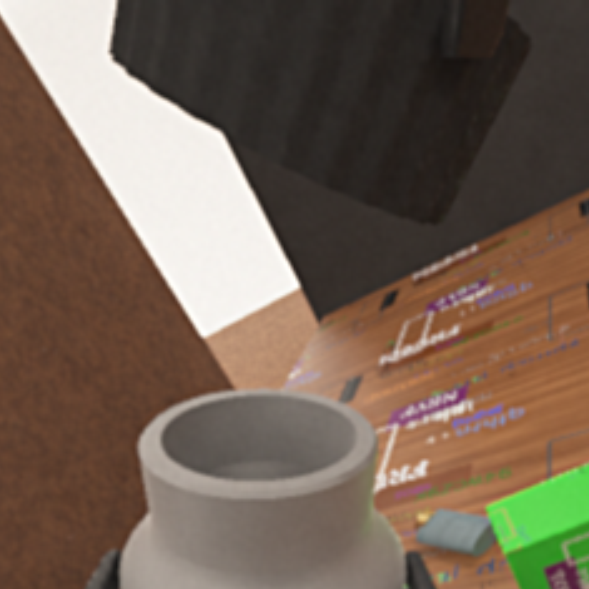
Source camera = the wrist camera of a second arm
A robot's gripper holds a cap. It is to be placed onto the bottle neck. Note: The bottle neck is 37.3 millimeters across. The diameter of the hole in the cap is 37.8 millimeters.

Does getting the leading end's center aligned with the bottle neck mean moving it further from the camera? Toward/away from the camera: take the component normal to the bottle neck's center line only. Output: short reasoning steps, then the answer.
Leading end at (288, 139), bottle neck at (259, 432)
Gap along the axis ≈ 36.8 mm
Pushed straight on, it lands at (289, 423)
Its miss has a component of 9.2 px further from the camera
Scale that way ≈ 2.73 px/mm
Offset = 9.2 / 2.73 = 3.4 mm
Answer: no
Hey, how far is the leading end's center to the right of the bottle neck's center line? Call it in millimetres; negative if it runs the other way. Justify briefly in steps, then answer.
Leading end at (288, 139), bottle neck at (259, 432)
Gap along the axis ≈ 36.8 mm
Pushed straight on, it lands at (289, 423)
Its miss has a component of 30.5 px to the right
Scale that way ≈ 6.33 px/mm
Offset = 30.5 / 6.33 = 4.8 mm
Answer: 4.8
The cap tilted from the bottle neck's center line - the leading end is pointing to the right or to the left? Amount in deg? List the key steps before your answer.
Leading end at (288, 139)
10 mm back along its center line: (321, 37)
If it were straight, that would be at (287, 28)
The difference has a component of 33.8 px to the right
At about 8.91 px/mm, that's 33.8 / 8.91 = 3.8 mm
Its back end leans asin(3.8 / 10) = 22° that way, so its leading end points to the left
Answer: 22° left
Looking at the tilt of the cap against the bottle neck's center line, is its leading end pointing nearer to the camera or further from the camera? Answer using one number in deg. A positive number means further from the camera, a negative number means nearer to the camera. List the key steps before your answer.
If it were straight, the cap would be seen about 87° from end-on
It's seen about 84° from end-on
Its back end leans 87 - 84 = 3° nearer to the camera, so its leading end points further from the camera
Answer: 3
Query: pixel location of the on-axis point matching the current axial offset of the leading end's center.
(248, 141)
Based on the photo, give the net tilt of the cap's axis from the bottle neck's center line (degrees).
23
